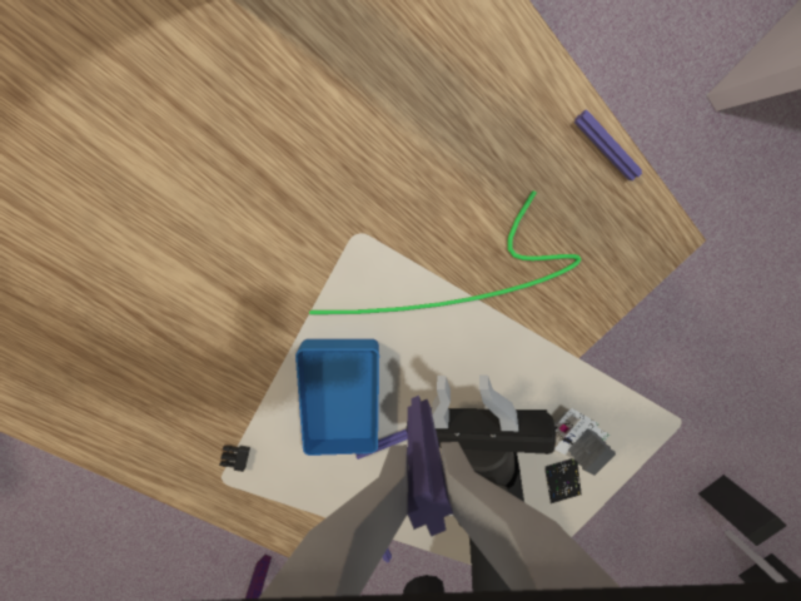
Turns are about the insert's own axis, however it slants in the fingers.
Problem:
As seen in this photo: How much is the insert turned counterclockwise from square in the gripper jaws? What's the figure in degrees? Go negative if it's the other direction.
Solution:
19
